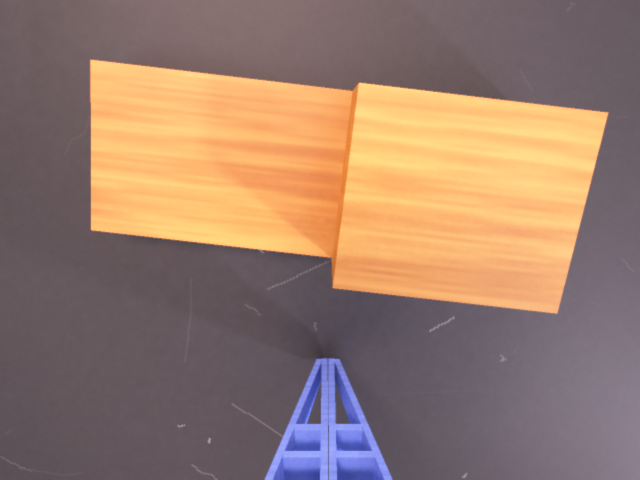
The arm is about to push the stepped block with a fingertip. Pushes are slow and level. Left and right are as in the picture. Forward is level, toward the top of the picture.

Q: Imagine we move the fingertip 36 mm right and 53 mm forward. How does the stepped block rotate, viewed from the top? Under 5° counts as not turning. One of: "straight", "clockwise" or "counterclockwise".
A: counterclockwise

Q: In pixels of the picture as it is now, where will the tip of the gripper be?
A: [464, 186]

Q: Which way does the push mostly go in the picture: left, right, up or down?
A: up

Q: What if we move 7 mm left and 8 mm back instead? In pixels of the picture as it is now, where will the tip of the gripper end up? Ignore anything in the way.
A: [302, 391]

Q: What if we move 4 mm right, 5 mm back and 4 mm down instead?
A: [340, 375]
